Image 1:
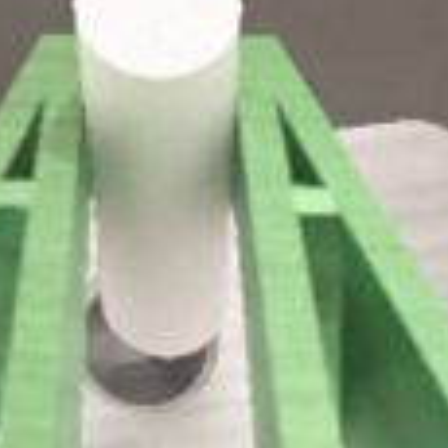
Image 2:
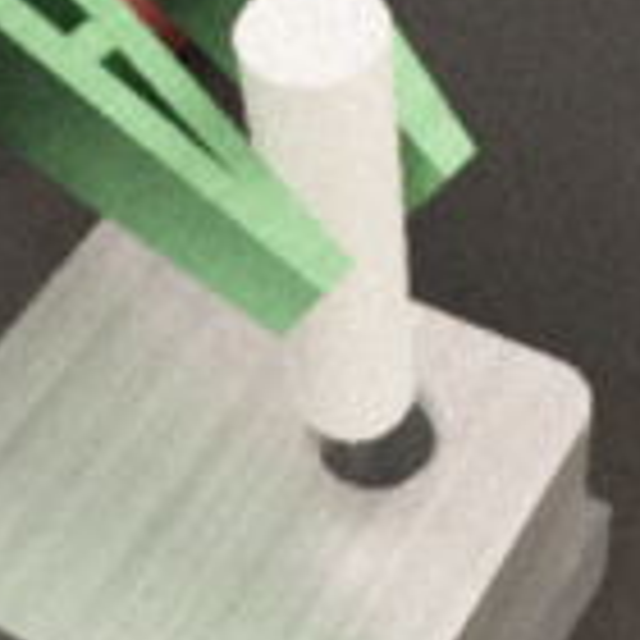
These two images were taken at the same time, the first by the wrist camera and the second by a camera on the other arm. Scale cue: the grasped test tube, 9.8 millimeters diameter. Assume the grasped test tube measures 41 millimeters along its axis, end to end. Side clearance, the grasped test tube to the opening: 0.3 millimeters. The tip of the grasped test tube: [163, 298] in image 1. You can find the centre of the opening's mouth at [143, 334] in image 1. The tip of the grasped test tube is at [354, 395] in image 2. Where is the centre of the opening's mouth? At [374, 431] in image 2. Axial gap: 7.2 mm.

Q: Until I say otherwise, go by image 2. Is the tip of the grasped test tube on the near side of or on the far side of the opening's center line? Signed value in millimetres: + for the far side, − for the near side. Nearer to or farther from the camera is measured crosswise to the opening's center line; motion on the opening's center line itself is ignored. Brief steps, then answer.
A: Image 2: tip at [354, 395], opening at [374, 431]
Image 1: tip at [163, 298], opening at [143, 334]
Let g be the gap along the axis, d the offset away from image 2's camera, and s the offset to the right in image 2
s ≈ -1.3 mm
In image 2 it looks 3.2 mm out along the axis: 0.56 g + 0.83 d + 0.01 s = 3.2
In image 1 it looks 2.6 mm out along the axis: 0.39 g - 0.65 d + 0.65 s = 2.6
Solving: g = 7.2 mm, d = -1.0 mm
So: -1.0
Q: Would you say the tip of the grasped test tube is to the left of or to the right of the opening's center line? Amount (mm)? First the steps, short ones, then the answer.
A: Tip at [354, 395], opening at [374, 431]
Gap along the axis ≈ 7.2 mm
Pushed straight in, it lands at [360, 443]
Its miss has a component of 15.3 px left
Scale that way ≈ 11.62 px/mm
Offset = 15.3 / 11.62 = 1.3 mm
So: 1.3 mm left
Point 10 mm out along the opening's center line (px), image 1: [141, 279]
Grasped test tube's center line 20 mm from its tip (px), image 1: [160, 171]
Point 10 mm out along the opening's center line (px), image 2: [366, 363]
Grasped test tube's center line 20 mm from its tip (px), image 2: [336, 239]
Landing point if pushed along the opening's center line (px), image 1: [164, 337]
